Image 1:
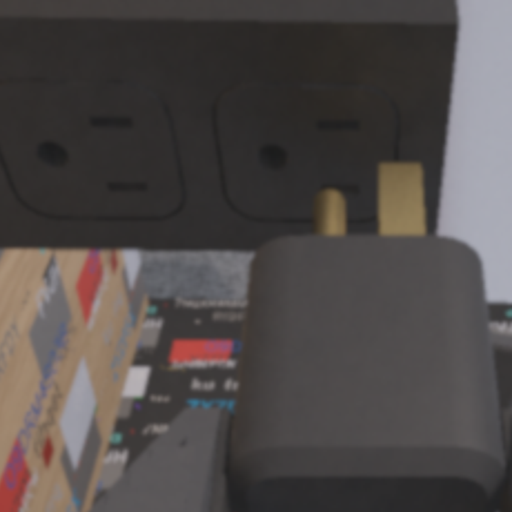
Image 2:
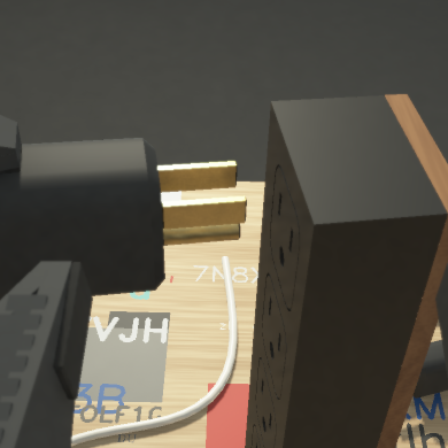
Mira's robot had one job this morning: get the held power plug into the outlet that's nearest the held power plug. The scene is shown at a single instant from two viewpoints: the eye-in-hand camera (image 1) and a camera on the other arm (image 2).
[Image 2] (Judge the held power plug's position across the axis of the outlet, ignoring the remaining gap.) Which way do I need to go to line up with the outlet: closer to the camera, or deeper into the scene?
Deeper into the scene.
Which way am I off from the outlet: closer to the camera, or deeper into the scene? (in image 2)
Closer to the camera.
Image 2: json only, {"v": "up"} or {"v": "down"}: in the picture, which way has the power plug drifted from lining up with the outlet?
{"v": "up"}
